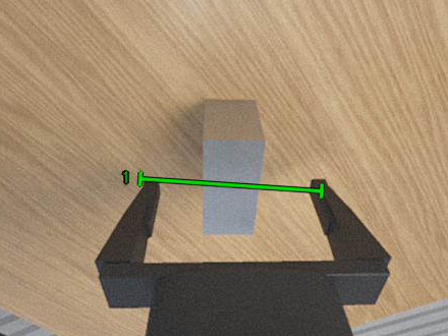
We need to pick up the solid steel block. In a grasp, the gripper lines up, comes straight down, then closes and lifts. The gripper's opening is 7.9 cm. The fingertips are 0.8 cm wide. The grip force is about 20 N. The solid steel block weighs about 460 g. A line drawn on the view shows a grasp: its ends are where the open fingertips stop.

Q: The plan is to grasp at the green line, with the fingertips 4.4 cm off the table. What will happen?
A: The fingers miss it, and close on air.
